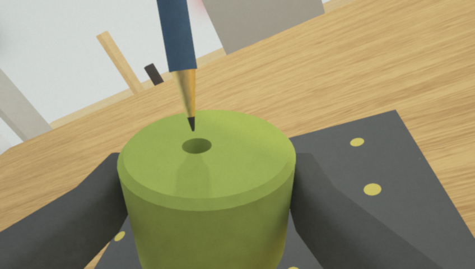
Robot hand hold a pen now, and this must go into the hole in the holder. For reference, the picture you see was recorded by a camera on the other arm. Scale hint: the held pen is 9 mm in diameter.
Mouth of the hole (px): (196,145)
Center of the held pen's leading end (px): (193,131)
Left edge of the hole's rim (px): (181,146)
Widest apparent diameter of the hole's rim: 30 px
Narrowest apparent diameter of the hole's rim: 16 px
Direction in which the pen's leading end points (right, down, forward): [0.13, 0.97, 0.20]
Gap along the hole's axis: 0.003 m
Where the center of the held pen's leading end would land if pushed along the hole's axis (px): (194,139)
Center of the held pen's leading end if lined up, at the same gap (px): (196,137)

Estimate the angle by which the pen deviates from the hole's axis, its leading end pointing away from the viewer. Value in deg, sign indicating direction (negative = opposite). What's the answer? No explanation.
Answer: -19

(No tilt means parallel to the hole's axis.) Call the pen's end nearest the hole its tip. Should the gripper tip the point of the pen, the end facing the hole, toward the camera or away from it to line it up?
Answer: Away from it

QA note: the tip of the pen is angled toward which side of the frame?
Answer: Right

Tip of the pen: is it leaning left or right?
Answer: Right.

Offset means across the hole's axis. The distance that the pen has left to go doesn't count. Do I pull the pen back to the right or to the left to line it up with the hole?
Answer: right

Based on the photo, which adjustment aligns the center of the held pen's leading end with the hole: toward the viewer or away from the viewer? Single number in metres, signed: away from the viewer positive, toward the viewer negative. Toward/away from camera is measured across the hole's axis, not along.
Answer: -0.004

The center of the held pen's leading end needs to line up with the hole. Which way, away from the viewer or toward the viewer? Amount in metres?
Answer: Toward, 0.004 m
